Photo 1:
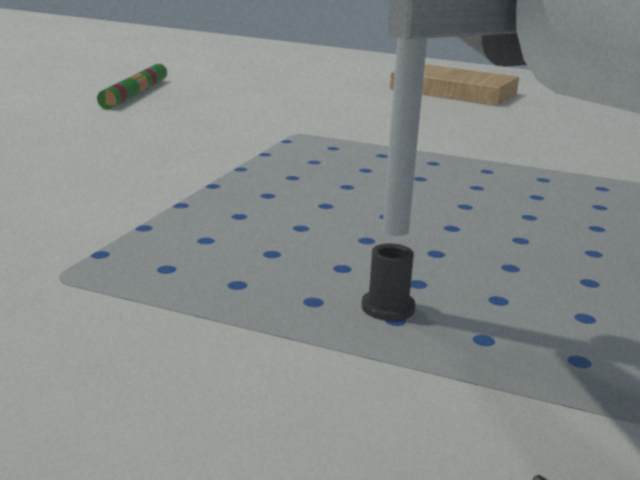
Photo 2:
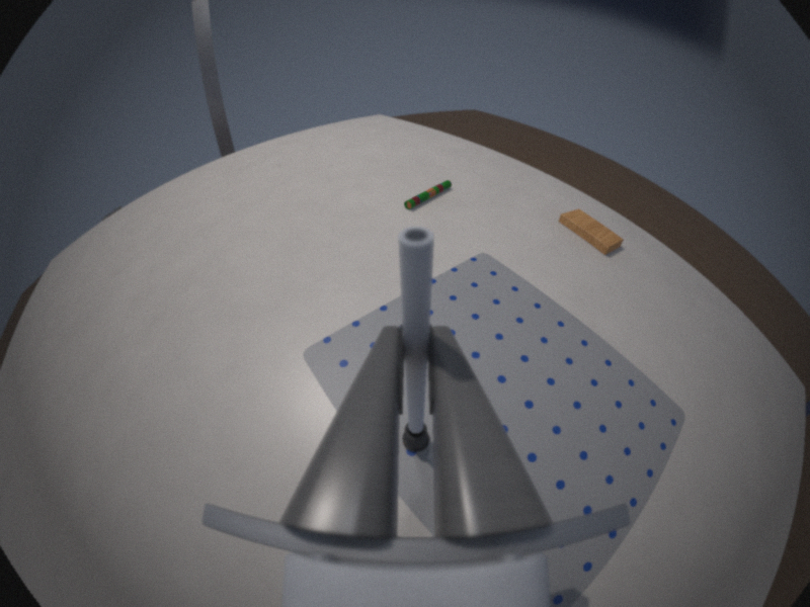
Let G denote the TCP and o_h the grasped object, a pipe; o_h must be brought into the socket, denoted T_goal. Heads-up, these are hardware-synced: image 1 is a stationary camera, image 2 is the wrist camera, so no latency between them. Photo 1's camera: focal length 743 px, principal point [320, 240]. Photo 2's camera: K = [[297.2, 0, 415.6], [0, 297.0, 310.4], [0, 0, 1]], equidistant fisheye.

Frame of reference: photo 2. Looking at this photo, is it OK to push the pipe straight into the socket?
Yes. It's lined up and straight, so slide it straight in.
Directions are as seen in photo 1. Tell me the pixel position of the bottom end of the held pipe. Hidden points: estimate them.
[395, 230]
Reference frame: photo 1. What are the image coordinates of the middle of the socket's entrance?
[392, 251]
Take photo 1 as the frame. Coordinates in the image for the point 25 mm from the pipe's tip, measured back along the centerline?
[402, 149]
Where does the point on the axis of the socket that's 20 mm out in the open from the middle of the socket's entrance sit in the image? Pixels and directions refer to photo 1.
[398, 188]
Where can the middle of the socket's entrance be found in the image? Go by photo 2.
[415, 429]
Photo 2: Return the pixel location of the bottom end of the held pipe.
[415, 426]
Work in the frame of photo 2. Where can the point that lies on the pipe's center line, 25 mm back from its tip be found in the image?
[416, 408]
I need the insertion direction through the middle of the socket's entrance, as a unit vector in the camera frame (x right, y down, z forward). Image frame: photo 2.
[0.00, 0.67, 0.74]
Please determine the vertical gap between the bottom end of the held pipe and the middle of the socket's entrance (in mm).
7.0
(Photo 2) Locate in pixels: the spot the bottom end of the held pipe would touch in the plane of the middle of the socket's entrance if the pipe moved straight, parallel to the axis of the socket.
[415, 430]
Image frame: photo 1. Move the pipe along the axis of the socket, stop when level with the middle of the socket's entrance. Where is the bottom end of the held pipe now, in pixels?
[393, 252]
